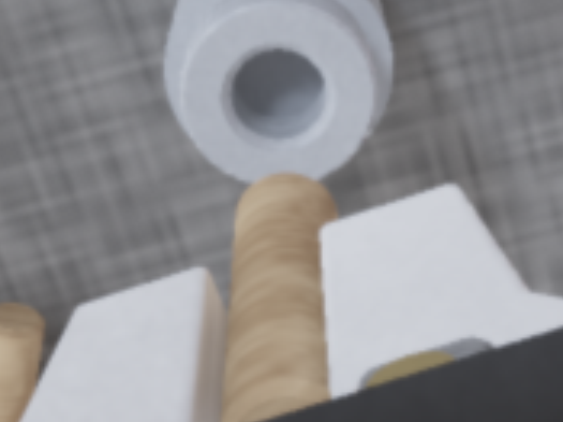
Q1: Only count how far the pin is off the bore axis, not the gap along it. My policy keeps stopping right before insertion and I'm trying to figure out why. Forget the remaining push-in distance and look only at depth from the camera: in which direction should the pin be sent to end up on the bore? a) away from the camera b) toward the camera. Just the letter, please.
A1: b
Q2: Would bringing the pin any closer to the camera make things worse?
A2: No
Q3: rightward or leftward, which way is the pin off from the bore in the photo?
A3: rightward
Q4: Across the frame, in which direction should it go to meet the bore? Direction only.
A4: left
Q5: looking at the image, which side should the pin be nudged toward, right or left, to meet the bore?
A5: left
